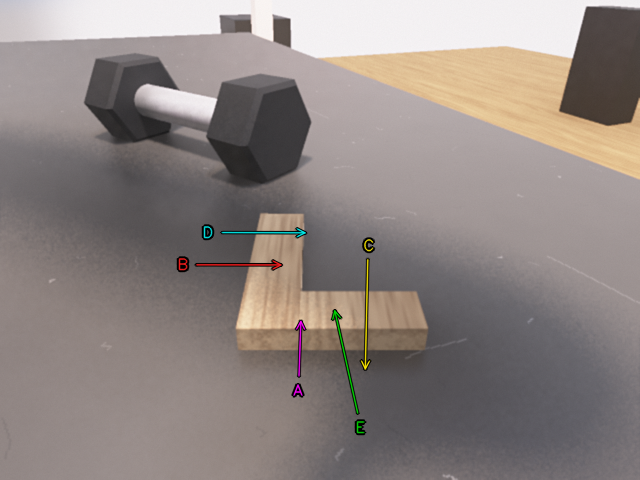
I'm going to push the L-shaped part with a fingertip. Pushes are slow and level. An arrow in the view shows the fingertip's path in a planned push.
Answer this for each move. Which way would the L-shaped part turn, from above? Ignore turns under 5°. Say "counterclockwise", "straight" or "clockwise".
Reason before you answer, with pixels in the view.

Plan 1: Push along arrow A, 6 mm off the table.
Center of mass: (302, 285)
Path: (299, 376) to (300, 321)
The line of the push goes through the center of mass.
That leaves almost no lever to turn it.
Answer: straight
